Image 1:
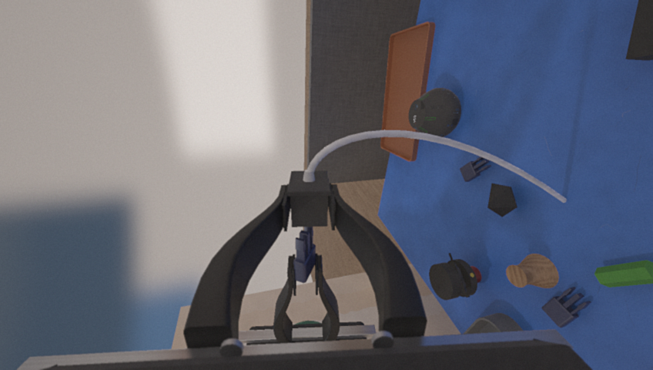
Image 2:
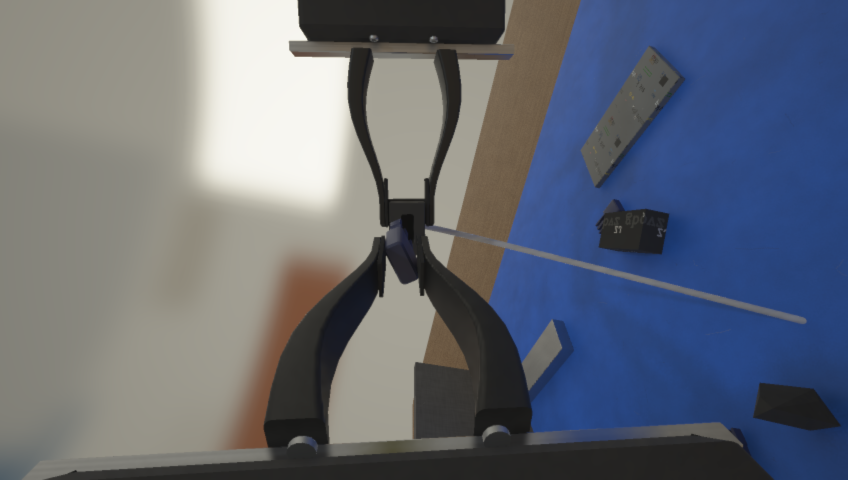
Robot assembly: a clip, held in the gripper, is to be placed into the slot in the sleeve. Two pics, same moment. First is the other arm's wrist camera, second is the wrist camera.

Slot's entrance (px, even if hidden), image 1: (309, 214)
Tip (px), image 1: (304, 232)
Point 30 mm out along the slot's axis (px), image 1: (310, 251)
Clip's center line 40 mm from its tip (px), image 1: (305, 270)
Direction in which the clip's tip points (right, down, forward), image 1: [0.03, -0.83, -0.56]
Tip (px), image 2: (401, 232)
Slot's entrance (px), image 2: (407, 229)
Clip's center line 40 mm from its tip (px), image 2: (401, 263)
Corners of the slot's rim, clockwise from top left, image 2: (400, 214), (413, 214), (414, 244), (401, 245)
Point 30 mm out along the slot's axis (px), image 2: (408, 237)
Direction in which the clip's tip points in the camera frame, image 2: [-0.07, -0.37, 0.93]
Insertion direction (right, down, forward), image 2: [-0.07, -0.17, 0.98]
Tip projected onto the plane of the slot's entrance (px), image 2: (401, 229)
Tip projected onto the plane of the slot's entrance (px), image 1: (303, 214)
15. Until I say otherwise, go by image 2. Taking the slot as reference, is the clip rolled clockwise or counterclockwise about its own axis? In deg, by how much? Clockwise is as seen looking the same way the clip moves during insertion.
Counterclockwise, 24°
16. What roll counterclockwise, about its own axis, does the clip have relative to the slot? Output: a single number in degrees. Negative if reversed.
24
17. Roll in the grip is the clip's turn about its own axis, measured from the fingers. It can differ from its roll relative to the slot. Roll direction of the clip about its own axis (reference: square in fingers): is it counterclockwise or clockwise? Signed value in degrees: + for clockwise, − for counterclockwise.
-24
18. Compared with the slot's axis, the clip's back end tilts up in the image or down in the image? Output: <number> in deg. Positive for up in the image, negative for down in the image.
-12
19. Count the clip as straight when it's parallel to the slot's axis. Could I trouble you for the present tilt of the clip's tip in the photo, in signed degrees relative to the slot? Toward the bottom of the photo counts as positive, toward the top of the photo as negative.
-12°
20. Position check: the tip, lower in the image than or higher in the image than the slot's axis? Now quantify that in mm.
Higher, 0.4 mm
